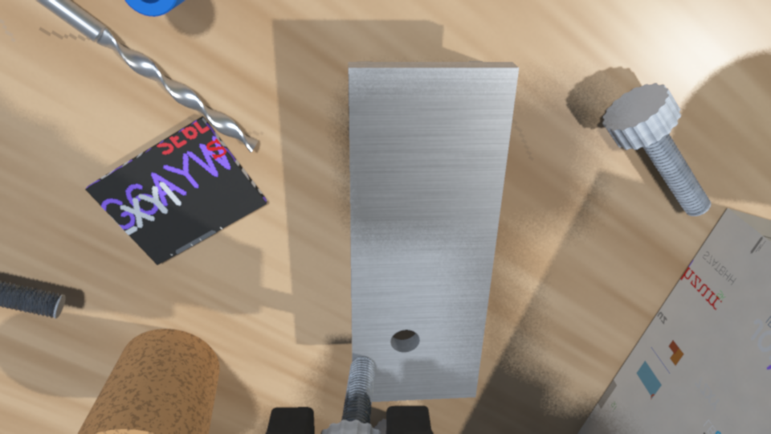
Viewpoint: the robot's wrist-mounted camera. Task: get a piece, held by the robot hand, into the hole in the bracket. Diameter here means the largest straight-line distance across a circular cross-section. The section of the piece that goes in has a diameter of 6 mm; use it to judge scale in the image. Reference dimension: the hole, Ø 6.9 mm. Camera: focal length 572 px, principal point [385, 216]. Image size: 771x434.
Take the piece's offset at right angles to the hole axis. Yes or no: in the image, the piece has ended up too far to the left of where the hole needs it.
Yes
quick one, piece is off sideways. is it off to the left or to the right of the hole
to the left
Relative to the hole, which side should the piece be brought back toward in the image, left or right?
Right
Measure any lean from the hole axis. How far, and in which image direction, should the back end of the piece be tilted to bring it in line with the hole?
6° to the right
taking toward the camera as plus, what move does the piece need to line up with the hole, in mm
+5.9 mm
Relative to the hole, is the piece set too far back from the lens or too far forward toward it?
Too far back from the lens, 5.9 mm.
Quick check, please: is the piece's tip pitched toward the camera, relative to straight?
No
